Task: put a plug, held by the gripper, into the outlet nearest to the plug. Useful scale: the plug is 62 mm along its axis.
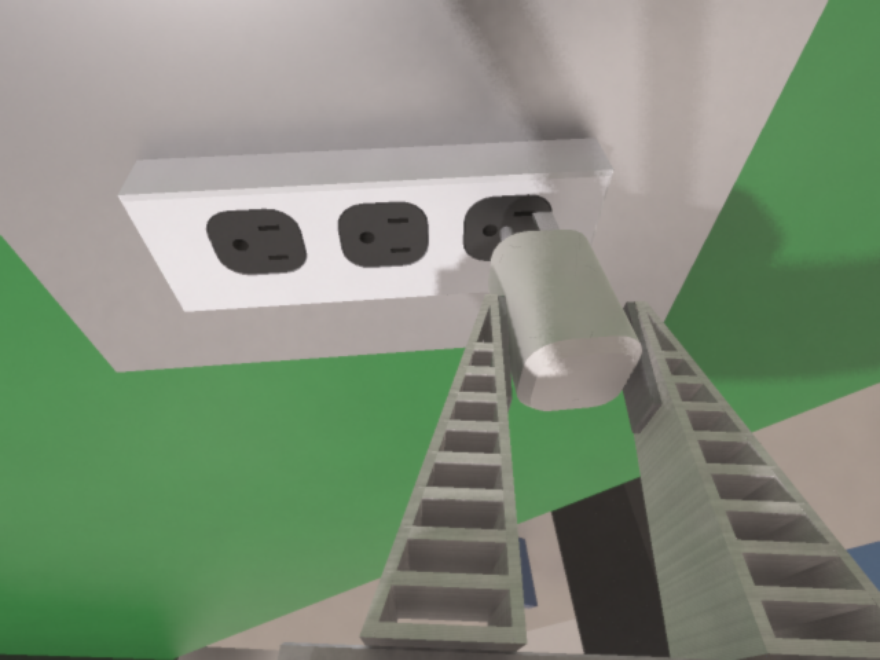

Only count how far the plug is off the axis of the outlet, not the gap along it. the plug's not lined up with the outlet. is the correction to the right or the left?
to the left
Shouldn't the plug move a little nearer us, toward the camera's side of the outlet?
No
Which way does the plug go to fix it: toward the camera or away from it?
Away from the camera, 3.1 mm.
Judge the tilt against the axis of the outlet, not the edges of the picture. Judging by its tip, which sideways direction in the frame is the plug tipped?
Left
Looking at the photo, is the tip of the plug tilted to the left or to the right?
To the left.
